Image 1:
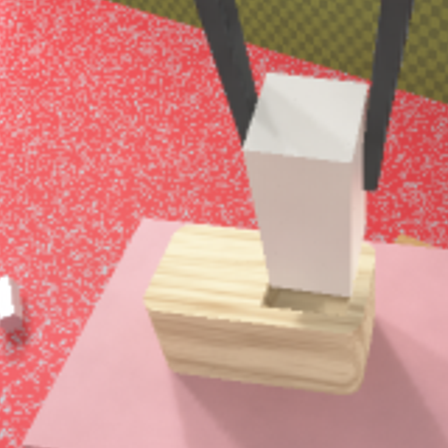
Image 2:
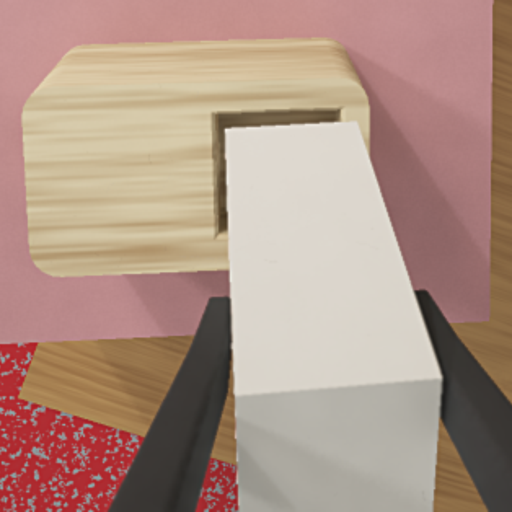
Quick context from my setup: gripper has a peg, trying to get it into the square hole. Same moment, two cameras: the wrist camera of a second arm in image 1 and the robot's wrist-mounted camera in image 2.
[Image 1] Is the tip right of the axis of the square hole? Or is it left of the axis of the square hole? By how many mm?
Right, 3.2 mm

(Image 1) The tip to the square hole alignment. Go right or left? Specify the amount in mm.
Left, 3.2 mm

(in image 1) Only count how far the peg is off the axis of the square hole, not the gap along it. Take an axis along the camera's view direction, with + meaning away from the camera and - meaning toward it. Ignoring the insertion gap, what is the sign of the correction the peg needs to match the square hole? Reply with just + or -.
-

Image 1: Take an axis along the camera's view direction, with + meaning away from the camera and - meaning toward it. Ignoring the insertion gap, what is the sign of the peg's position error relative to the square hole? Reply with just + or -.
+

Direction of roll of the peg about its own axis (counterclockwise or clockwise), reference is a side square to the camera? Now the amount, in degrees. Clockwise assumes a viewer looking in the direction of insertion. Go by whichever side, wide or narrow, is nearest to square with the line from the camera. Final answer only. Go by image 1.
Clockwise, 14.5 deg

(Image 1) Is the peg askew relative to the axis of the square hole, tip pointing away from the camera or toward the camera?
Away

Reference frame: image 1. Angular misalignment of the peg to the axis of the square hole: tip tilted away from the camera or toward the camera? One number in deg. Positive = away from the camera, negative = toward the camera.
11.6

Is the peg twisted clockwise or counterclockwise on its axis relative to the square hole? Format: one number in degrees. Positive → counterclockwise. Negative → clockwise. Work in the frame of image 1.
0.0

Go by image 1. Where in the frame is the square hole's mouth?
(312, 280)

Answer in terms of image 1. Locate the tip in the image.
(318, 257)

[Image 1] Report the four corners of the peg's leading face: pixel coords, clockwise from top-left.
(287, 220), (364, 230), (351, 297), (270, 286)

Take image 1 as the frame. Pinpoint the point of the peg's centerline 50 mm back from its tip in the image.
(311, 171)

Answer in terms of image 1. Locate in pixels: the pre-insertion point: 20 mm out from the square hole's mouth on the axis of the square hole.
(309, 243)

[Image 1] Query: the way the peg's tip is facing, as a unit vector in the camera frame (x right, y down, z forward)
[0.02, 0.46, 0.89]

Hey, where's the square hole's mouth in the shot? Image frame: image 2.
(279, 173)

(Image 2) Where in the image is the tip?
(291, 181)

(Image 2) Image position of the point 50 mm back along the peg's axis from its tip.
(318, 342)

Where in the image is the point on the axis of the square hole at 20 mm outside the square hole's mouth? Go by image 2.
(282, 209)

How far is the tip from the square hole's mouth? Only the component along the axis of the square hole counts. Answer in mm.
10.6 mm

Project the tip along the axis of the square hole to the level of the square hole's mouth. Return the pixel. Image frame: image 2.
(289, 164)

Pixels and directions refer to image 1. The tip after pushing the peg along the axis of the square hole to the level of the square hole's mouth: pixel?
(319, 276)

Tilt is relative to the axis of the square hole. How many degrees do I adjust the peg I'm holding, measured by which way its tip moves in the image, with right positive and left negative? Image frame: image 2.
1.7°
